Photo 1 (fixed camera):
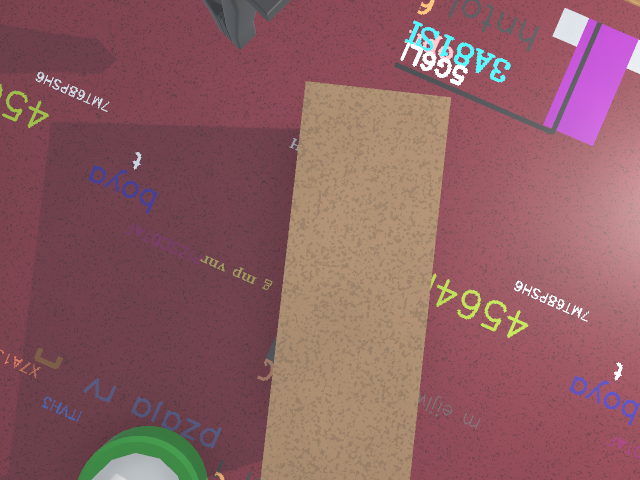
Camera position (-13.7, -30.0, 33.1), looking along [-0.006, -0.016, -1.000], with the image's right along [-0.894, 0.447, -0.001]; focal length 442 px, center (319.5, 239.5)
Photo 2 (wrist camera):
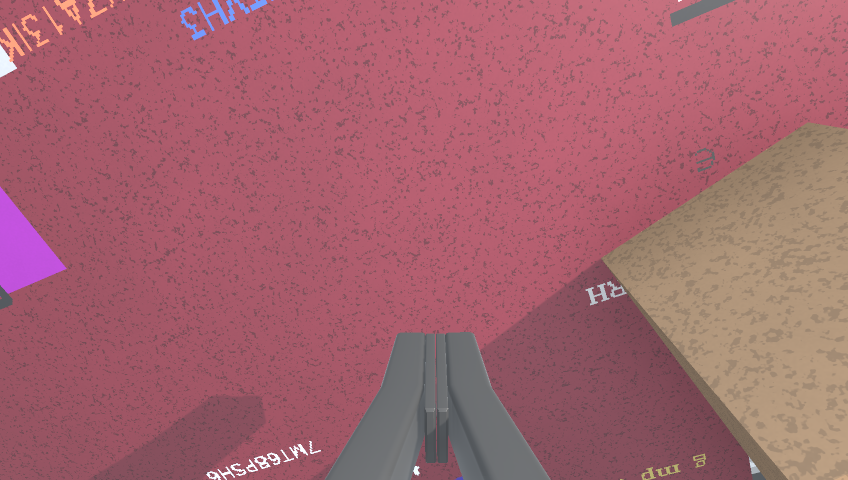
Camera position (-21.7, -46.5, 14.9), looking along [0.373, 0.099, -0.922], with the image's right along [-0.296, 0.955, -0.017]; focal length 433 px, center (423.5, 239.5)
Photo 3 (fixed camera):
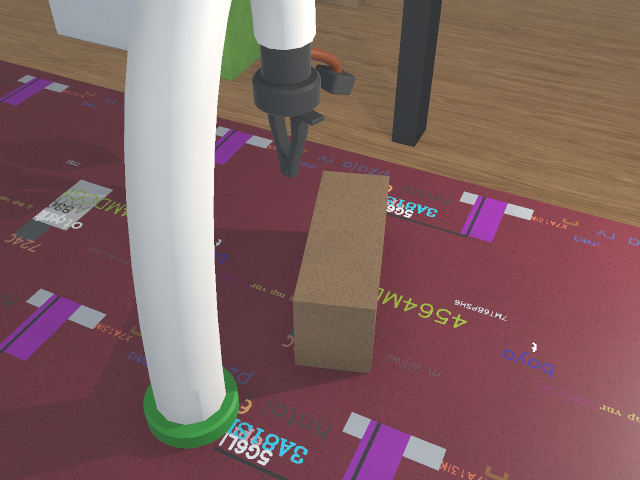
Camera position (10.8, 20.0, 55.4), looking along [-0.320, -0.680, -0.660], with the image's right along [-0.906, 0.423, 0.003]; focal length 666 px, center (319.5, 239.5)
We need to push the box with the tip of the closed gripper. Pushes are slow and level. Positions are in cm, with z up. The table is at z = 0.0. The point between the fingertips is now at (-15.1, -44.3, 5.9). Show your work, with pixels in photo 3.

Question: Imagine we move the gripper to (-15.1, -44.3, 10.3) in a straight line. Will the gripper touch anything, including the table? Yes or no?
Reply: Path of the gripper's tip: (289, 173) to (288, 143)
Height above the table: 5.9 cm to 10.3 cm
Nothing is in the way.
Answer: No
